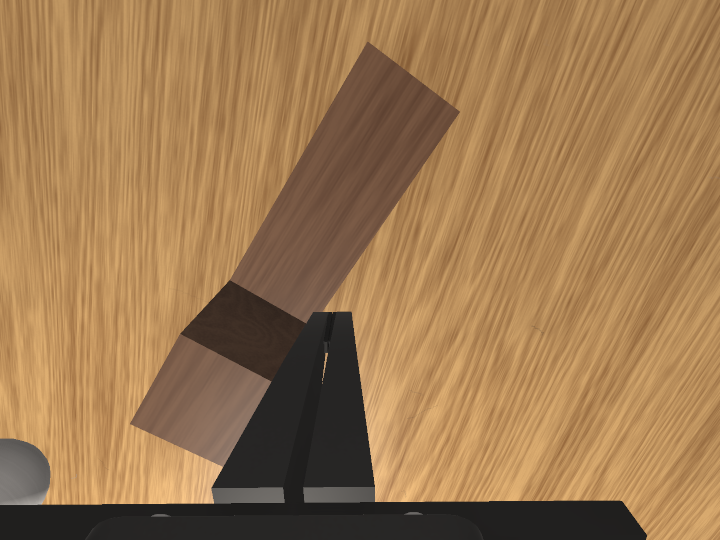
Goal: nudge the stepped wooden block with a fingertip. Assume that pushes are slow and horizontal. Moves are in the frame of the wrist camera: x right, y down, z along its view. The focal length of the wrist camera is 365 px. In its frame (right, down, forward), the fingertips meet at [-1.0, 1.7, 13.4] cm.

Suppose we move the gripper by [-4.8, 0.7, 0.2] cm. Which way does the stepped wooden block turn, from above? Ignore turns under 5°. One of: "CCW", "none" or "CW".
none

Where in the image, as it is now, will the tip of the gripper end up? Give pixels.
[204, 335]
